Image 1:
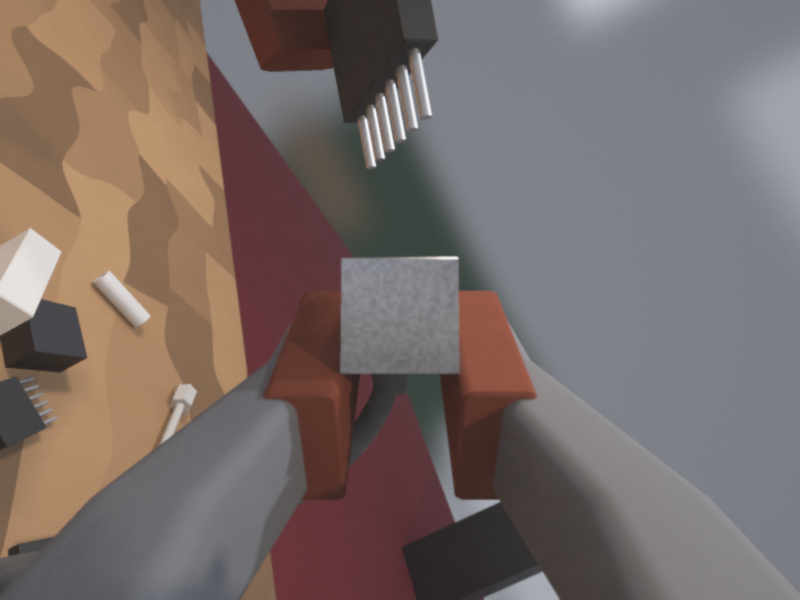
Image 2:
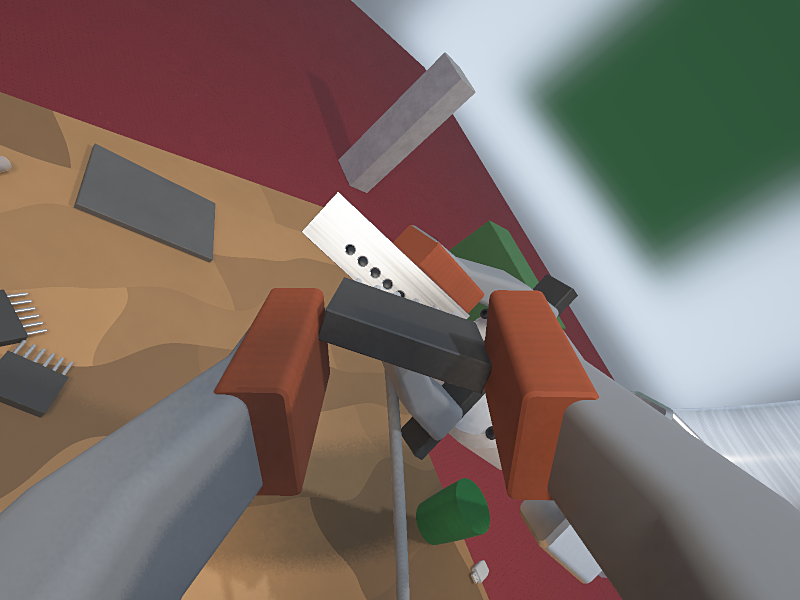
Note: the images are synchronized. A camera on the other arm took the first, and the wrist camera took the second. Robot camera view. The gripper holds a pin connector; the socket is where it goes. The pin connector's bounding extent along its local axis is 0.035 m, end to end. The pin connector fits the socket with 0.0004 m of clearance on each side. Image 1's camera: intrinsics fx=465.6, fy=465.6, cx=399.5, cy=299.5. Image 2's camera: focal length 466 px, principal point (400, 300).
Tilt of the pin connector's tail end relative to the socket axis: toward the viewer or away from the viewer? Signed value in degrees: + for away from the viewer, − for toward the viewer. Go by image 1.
-6

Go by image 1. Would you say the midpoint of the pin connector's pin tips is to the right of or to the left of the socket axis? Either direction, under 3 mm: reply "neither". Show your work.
Leading end at (394, 145), socket at (389, 281)
Gap along the axis ≈ 24.5 mm
Pushed straight in, it lands at (394, 276)
Its miss has a component of 5.0 px to the right
Scale that way ≈ 5.26 px/mm
Offset = 5.0 / 5.26 = 1.0 mm
Answer: neither

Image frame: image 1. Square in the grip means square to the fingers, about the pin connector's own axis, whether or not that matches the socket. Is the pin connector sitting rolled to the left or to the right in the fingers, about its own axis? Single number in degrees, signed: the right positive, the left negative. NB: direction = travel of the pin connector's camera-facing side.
-19

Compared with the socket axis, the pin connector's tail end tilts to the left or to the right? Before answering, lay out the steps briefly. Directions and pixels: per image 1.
Leading end at (394, 145)
20 mm back along its center line: (374, 39)
If it were straight, that would be at (395, 44)
The difference has a component of 19.9 px to the left
At about 5.32 px/mm, that's 19.9 / 5.32 = 3.7 mm
Its tail end leans asin(3.7 / 20) = 11° that way, so its leading end points to the right
Answer: left

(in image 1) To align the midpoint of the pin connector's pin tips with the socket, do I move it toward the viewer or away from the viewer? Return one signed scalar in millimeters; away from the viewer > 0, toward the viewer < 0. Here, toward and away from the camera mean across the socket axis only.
7.6

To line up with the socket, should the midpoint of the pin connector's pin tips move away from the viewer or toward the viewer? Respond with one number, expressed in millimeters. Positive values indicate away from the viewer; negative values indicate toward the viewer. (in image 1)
7.6

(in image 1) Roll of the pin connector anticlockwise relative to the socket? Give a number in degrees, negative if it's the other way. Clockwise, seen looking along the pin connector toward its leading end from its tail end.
24
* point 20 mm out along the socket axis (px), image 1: (390, 183)
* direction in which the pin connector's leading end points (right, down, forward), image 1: [0.19, 0.98, 0.02]
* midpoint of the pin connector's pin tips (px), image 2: (406, 298)
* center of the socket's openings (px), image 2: (381, 278)
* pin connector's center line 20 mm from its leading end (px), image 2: (405, 324)
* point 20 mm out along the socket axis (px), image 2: (381, 280)
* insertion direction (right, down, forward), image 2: [-0.04, -0.07, 1.00]
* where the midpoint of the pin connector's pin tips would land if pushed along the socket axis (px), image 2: (402, 292)
